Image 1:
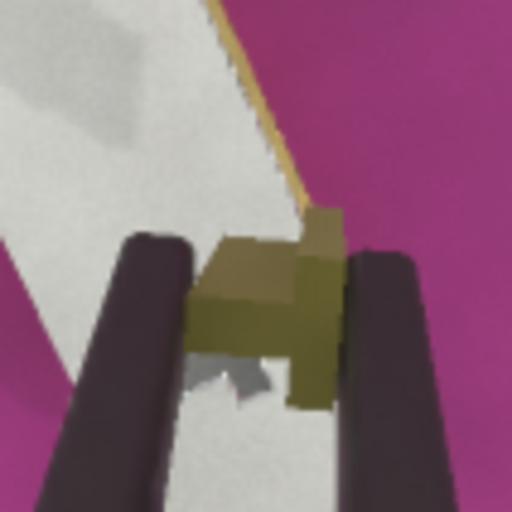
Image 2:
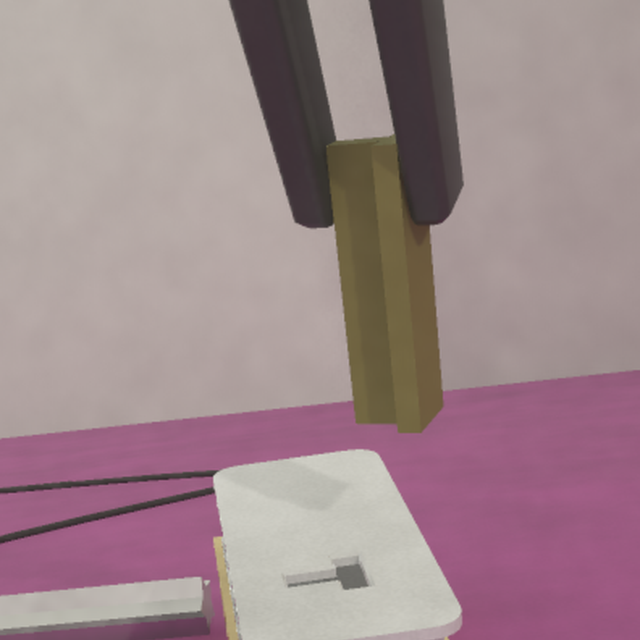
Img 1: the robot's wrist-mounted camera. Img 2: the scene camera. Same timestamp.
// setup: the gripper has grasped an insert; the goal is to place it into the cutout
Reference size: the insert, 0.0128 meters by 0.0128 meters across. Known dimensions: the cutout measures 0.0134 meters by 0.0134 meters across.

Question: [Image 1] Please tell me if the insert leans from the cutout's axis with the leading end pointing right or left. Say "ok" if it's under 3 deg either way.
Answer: ok

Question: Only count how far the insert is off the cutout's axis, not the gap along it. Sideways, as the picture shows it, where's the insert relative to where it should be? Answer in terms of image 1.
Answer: Too far right

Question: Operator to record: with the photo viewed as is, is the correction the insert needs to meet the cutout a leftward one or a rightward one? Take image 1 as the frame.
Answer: Leftward

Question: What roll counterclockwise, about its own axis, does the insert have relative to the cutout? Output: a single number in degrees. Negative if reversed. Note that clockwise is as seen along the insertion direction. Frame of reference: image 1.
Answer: -29

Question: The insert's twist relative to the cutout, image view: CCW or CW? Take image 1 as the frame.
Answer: CW

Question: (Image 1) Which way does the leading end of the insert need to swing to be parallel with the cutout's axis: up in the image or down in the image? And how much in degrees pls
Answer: 0 deg

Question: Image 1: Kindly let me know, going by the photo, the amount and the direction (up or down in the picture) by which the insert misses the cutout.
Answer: Up, 15.5 mm

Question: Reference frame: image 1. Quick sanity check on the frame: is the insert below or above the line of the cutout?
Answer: Above

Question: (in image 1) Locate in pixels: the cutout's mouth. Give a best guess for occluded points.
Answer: [202, 363]

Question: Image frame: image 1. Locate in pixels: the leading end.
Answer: [279, 261]

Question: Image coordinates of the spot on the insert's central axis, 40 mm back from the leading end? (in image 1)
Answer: [264, 319]

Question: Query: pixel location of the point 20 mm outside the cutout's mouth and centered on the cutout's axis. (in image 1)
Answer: [192, 395]

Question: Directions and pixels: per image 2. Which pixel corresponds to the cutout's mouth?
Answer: [325, 573]

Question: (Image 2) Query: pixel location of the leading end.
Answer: [396, 419]

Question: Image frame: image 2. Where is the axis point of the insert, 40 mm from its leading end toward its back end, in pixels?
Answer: [373, 175]

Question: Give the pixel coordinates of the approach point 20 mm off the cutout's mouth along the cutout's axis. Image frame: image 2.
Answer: [314, 462]

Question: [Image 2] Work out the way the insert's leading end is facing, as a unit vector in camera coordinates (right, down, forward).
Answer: [0.14, 0.90, 0.42]

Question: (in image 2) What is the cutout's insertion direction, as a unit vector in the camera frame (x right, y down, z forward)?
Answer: [0.11, 0.90, 0.42]

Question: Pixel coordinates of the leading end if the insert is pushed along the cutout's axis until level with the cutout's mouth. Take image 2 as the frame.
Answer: [404, 538]

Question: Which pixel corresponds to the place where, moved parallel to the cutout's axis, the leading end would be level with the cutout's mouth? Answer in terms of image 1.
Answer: [281, 240]

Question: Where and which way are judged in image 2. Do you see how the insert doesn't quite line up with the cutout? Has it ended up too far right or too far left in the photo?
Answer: It's ended up too far right.

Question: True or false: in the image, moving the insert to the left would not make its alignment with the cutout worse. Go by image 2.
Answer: True
